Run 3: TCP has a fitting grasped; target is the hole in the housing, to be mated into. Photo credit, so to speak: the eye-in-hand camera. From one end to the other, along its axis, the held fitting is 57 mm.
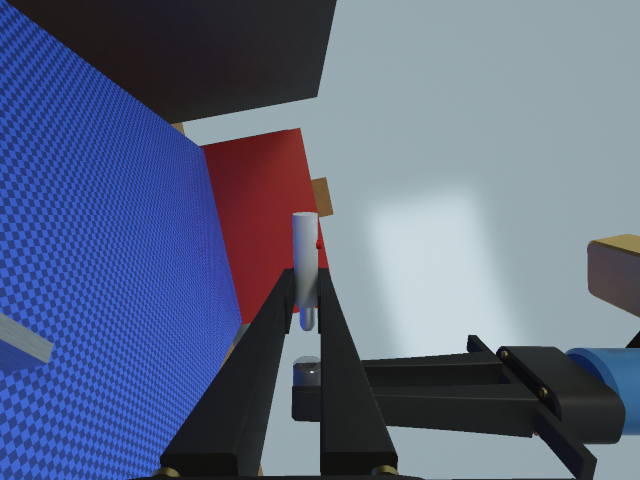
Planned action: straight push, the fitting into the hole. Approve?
Yes. It's lined up and straight, so push it straight in.

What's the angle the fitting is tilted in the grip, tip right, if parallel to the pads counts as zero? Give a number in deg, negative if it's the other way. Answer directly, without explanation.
0

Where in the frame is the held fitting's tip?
(307, 328)

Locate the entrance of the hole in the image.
(308, 363)

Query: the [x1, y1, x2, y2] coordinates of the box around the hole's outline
[299, 358, 316, 368]

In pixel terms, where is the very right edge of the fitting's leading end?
(312, 328)

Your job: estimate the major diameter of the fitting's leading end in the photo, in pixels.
10 px

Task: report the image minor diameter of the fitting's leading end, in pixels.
5 px

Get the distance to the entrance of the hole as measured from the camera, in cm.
19.2 cm

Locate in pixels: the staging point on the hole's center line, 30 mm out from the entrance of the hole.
(306, 308)

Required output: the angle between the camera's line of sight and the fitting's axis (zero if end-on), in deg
63°

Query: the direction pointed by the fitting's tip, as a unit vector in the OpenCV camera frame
[0.01, 0.98, 0.22]

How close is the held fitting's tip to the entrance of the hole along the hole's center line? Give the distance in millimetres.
19 mm

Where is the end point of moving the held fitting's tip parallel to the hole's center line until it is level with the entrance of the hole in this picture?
(308, 363)

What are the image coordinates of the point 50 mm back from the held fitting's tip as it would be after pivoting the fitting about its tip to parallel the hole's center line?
(305, 229)
